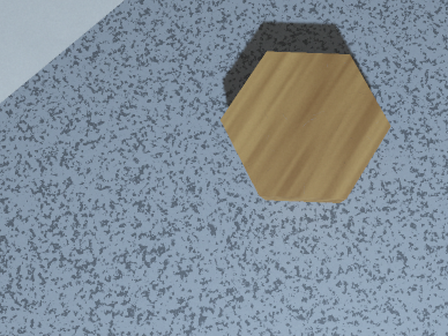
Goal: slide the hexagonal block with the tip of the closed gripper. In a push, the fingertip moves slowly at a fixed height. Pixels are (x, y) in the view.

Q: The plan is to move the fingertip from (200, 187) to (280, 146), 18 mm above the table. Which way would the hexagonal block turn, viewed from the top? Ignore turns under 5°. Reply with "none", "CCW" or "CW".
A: none
